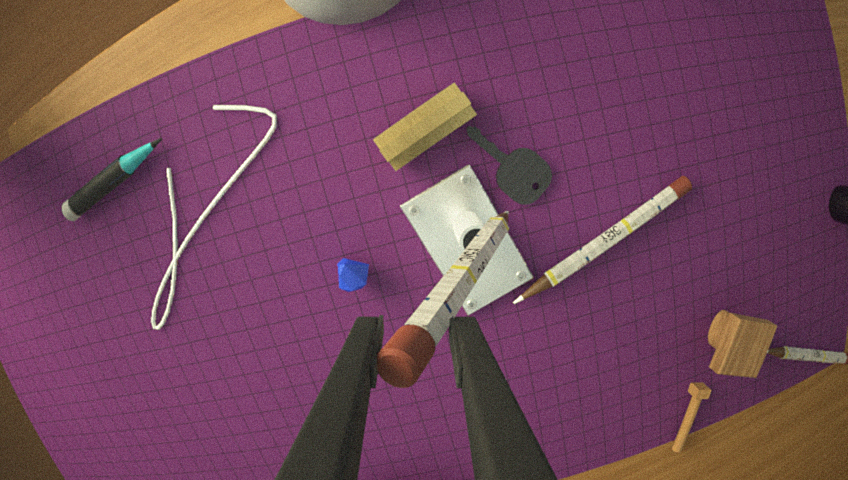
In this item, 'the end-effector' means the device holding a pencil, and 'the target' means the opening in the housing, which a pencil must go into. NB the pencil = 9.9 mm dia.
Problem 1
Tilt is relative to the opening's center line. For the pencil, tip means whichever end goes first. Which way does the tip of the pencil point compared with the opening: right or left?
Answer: Right

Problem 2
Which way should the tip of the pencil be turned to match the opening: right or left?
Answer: Left

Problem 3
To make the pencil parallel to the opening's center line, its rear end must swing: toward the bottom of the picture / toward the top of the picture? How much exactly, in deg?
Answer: 6° up

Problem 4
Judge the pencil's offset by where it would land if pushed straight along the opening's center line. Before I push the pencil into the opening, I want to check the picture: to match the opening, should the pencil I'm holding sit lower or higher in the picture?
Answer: lower

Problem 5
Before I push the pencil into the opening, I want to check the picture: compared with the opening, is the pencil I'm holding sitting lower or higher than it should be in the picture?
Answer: higher
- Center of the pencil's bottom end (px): (507, 212)
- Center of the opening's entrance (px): (476, 242)
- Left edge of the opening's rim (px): (462, 242)
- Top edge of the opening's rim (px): (477, 228)
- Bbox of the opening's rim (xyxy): [462, 228, 490, 255]
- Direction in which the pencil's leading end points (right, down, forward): [0.36, -0.32, 0.88]
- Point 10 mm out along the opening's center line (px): (479, 247)
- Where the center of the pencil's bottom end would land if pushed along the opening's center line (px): (506, 211)
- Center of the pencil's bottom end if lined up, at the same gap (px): (477, 242)
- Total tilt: 22°
